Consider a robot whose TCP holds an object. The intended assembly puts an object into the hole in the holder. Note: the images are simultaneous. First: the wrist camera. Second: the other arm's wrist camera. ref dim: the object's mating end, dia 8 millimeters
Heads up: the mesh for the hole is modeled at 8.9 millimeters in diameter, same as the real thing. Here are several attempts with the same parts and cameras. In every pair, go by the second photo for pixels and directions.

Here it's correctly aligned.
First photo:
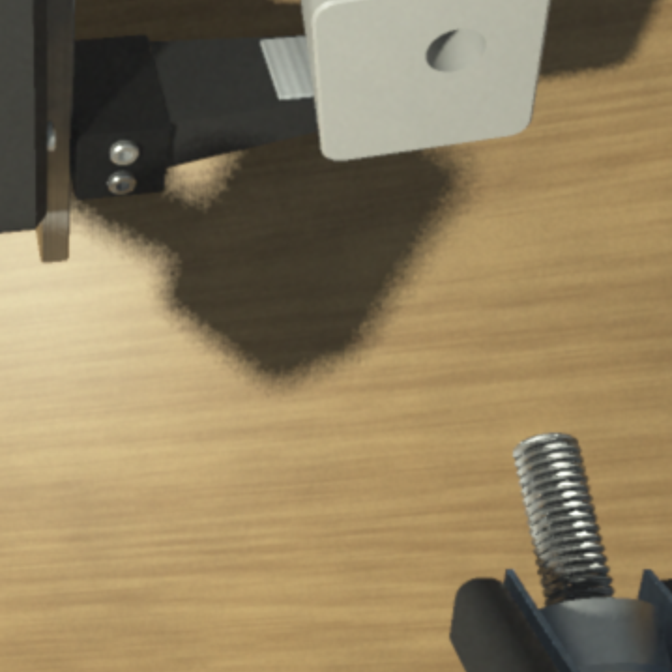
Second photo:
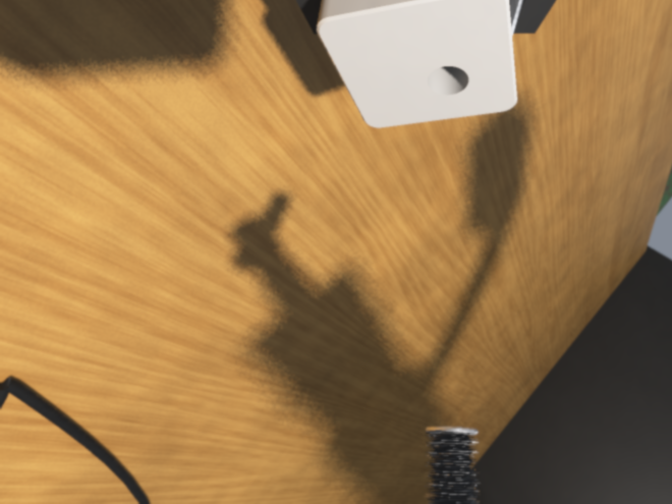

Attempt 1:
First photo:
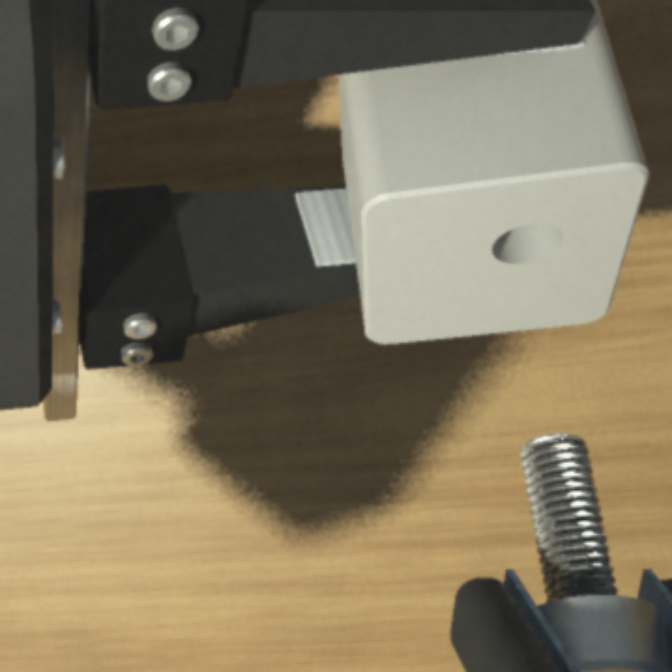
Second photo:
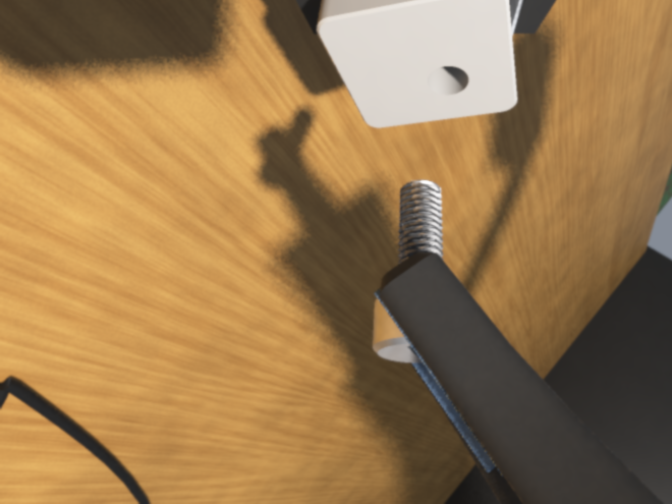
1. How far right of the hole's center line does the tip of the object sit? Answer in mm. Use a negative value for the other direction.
-5.4

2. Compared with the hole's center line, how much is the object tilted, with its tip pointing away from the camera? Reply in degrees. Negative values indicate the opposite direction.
2

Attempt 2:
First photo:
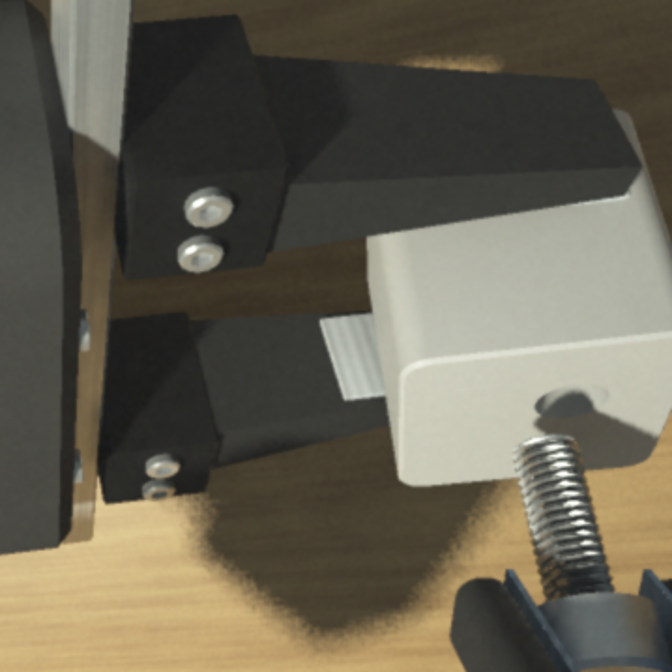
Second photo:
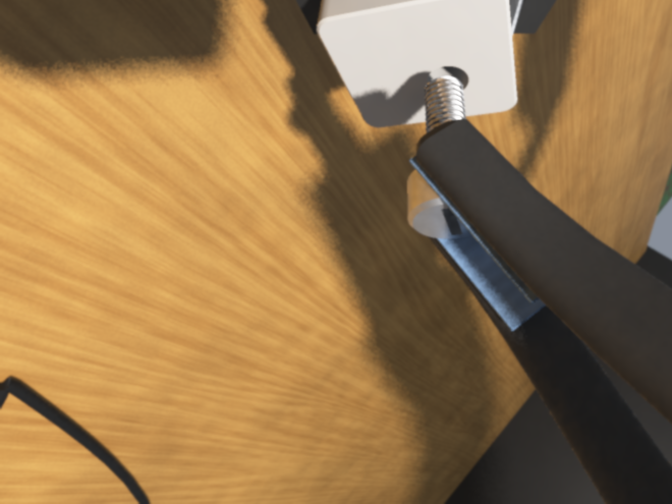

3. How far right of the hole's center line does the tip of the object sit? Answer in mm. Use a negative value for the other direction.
-0.9

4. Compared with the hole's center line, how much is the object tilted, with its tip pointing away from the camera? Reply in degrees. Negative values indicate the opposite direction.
0

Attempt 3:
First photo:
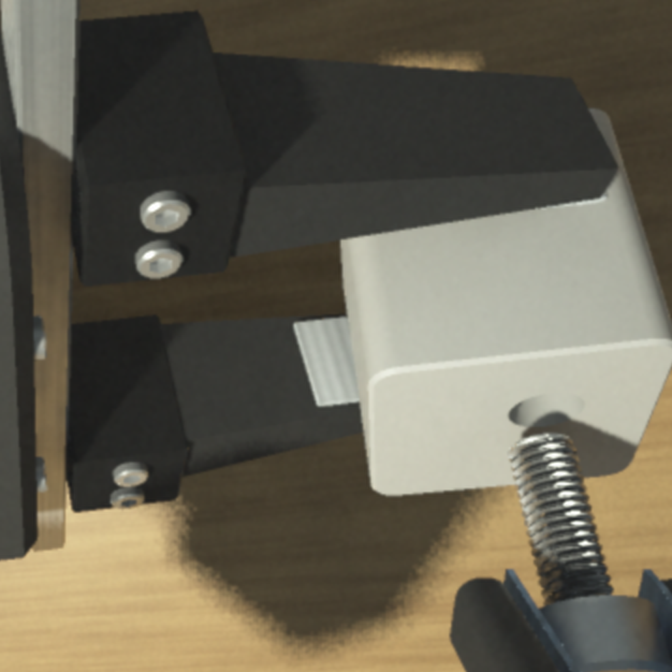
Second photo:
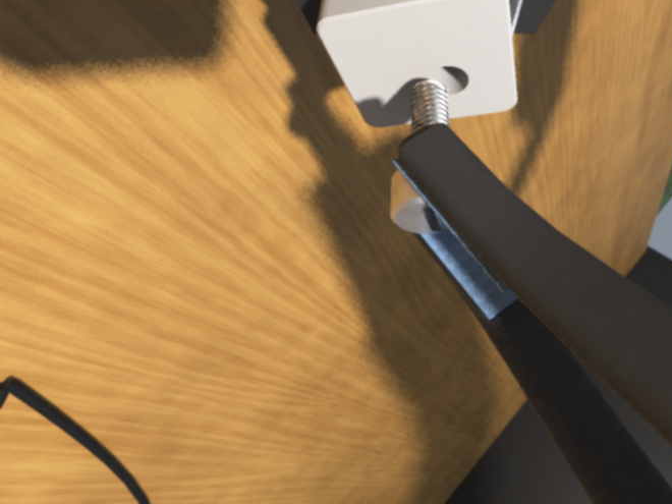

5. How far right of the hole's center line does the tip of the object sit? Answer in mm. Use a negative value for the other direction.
-3.9

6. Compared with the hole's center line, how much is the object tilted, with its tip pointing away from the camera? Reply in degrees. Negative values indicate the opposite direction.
-1
